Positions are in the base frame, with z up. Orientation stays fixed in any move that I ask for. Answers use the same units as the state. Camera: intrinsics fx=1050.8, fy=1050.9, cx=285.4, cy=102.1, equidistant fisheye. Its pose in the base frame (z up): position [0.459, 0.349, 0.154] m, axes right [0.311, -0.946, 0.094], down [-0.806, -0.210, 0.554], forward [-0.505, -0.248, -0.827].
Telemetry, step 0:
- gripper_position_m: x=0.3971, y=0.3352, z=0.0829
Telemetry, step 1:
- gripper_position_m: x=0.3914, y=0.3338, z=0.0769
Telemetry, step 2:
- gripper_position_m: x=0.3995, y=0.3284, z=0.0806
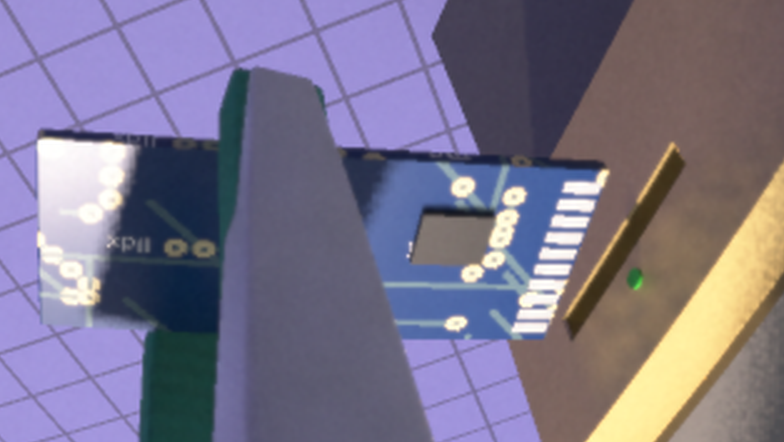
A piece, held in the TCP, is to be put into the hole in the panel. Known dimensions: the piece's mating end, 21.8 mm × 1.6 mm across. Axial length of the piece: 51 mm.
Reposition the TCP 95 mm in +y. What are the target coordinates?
x=0.3995, y=0.4234, z=0.0806

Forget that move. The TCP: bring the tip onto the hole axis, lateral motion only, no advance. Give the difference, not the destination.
x=0.0020, y=0.0000, z=-0.0001
